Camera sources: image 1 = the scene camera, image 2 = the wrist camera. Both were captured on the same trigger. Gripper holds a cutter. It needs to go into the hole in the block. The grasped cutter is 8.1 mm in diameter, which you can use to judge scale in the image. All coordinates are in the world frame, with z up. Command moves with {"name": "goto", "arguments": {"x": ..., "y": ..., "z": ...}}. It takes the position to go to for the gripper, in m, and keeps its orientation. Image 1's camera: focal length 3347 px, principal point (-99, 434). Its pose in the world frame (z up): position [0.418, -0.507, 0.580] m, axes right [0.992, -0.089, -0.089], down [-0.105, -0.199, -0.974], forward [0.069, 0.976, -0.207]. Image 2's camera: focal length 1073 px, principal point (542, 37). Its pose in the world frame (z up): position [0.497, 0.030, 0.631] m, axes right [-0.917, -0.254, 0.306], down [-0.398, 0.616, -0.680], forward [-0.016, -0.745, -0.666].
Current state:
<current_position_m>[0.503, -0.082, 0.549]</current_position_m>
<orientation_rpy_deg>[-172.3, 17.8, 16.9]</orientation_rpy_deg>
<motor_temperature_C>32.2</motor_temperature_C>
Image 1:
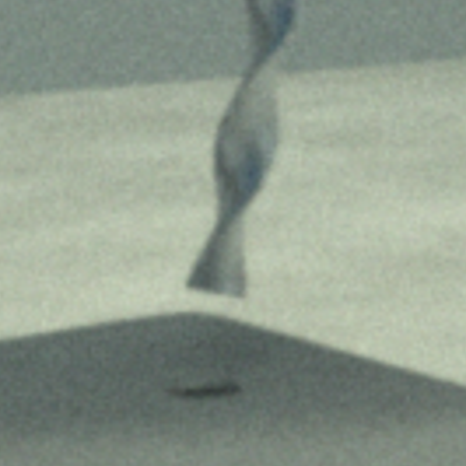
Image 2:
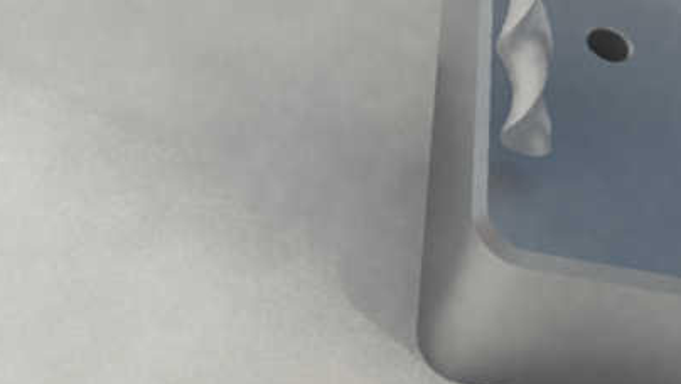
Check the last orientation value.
[-172.3, 17.8, 16.9]
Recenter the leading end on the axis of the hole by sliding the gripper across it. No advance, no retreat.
{"name": "goto", "arguments": {"x": 0.495, "y": -0.119, "z": 0.549}}
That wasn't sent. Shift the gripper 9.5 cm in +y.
{"name": "goto", "arguments": {"x": 0.503, "y": 0.013, "z": 0.549}}
